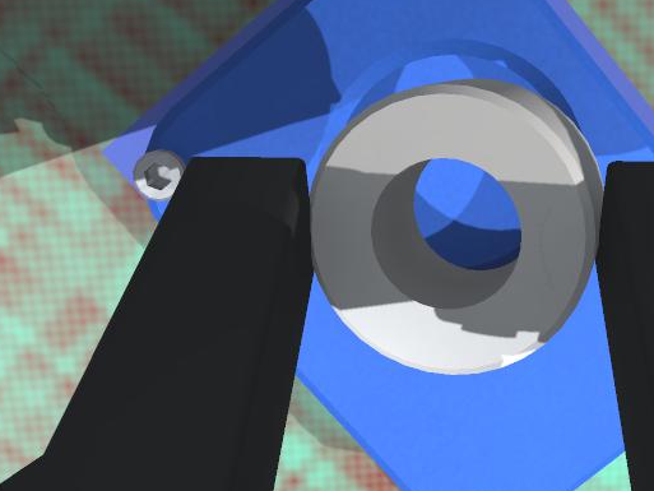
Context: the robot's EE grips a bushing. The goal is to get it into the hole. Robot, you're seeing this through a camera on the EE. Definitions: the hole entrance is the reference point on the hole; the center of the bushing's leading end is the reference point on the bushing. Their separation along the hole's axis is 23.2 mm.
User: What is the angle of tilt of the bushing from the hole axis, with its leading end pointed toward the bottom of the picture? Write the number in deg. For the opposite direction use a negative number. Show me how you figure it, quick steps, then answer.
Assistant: Leading end at (477, 206)
10 mm back along its center line: (456, 224)
If it were straight, that would be at (479, 227)
The difference has a component of 2.7 px toward the top of the picture
At about 10.84 px/mm, that's 2.7 / 10.84 = 0.2 mm
Its rear end leans asin(0.2 / 10) = 1° that way, so its leading end points toward the bottom of the picture
Answer: 1
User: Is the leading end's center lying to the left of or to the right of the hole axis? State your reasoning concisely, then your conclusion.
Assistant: Leading end at (477, 206), hole at (453, 175)
Gap along the axis ≈ 23.2 mm
Pushed straight in, it lands at (474, 170)
Its miss has a component of 20.8 px right
Scale that way ≈ 8.06 px/mm
Offset = 20.8 / 8.06 = 2.6 mm
Answer: right
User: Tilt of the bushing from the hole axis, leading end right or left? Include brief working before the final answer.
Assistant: Leading end at (477, 206)
10 mm back along its center line: (456, 224)
If it were straight, that would be at (479, 227)
The difference has a component of 22.8 px left
At about 11.09 px/mm, that's 22.8 / 11.09 = 2.1 mm
Its rear end leans asin(2.1 / 10) = 12° that way, so its leading end points right
Answer: right
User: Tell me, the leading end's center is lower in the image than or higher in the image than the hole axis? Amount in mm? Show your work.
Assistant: Leading end at (477, 206), hole at (453, 175)
Gap along the axis ≈ 23.2 mm
Pushed straight in, it lands at (474, 170)
Its miss has a component of 4.8 px toward the top of the picture
Scale that way ≈ 7.96 px/mm
Offset = 4.8 / 7.96 = 0.6 mm
Answer: higher, 0.6 mm
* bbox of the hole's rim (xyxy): [335, 55, 571, 289]
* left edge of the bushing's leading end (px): (355, 202)
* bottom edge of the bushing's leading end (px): (477, 329)
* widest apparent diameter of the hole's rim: 237 px
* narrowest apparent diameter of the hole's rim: 232 px
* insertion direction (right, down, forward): [-0.03, -0.19, 0.98]
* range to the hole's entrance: 12.0 cm
